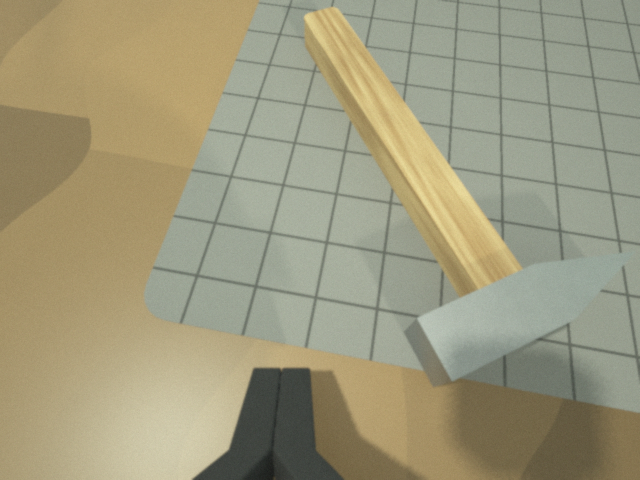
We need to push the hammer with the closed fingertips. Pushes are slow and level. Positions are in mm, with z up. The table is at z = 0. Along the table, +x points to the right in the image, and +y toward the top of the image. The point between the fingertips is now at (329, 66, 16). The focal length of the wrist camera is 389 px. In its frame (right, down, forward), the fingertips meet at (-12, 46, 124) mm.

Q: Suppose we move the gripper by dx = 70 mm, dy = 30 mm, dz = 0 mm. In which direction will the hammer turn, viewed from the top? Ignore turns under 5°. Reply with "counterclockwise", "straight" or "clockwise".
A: straight
